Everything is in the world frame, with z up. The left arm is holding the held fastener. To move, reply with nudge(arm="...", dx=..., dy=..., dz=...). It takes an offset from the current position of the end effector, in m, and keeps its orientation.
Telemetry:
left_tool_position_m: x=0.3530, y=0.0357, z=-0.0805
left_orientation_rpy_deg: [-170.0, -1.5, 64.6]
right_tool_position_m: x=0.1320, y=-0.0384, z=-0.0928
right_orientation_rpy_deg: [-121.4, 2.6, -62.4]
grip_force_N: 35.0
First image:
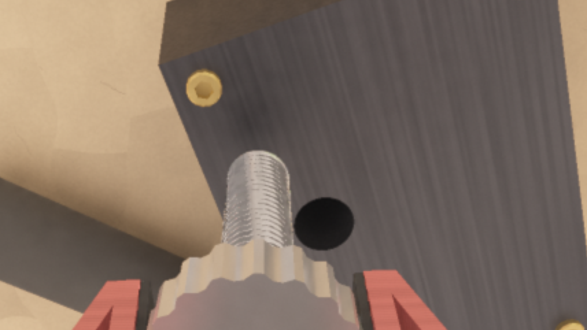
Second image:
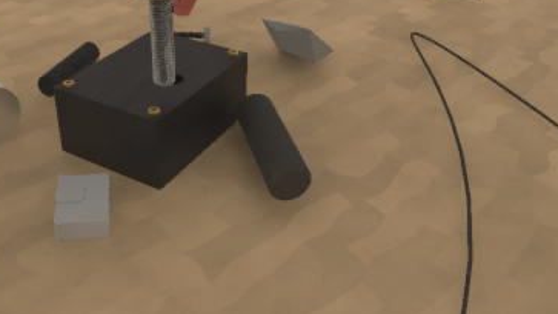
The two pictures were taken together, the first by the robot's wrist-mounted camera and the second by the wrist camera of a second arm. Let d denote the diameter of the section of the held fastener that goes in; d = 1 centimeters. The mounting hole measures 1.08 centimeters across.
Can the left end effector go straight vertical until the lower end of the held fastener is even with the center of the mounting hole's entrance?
nudge(arm="left", dx=0.0000, dy=0.0000, dz=-0.0084)
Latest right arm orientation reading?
[-121.4, 2.6, -62.4]
